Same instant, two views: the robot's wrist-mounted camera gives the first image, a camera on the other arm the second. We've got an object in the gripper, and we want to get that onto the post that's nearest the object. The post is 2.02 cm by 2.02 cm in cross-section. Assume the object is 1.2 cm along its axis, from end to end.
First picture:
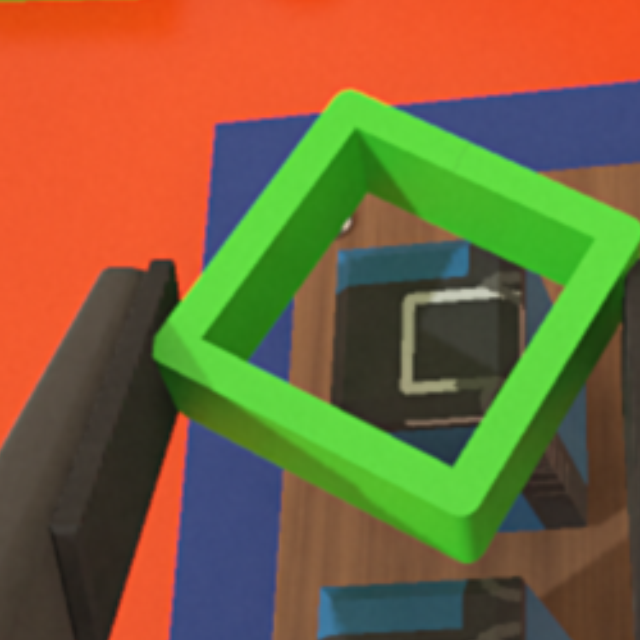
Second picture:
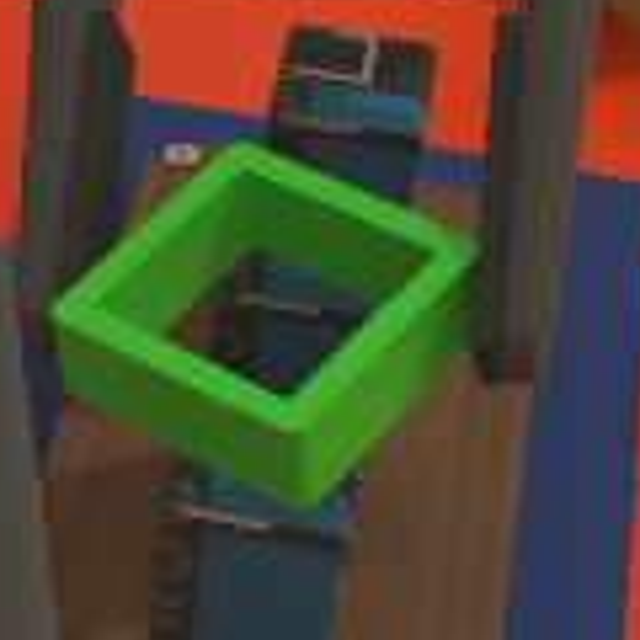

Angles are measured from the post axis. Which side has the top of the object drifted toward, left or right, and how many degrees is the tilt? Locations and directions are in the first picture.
Right, 10°

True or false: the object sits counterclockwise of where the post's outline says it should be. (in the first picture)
False.

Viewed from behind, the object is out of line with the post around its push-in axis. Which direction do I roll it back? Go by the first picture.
Counterclockwise

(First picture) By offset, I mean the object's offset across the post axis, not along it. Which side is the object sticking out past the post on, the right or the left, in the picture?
right

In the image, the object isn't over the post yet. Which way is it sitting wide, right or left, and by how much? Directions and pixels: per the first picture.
Right, 1.0 mm

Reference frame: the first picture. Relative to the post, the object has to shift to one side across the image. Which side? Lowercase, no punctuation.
left

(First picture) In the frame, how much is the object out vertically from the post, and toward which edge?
5.8 mm, toward the bottom edge

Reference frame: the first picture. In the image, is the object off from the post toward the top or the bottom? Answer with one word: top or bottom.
bottom

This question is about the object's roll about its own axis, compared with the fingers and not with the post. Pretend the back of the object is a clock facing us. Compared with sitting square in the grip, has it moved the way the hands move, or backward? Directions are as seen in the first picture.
It has moved the way the hands move, 29°.

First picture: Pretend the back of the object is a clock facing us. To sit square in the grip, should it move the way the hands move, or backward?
It should move backward, 29°.

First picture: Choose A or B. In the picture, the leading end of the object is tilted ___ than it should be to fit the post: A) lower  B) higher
A

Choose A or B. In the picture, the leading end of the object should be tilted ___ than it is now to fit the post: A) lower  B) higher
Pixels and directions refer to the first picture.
B
